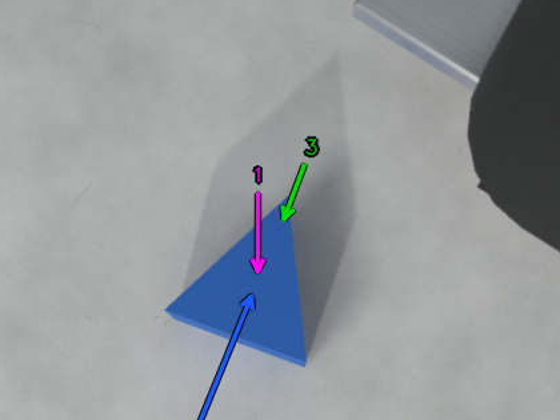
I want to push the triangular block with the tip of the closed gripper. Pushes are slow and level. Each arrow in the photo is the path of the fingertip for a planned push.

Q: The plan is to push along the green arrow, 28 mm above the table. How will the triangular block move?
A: It slides along with almost no turn.
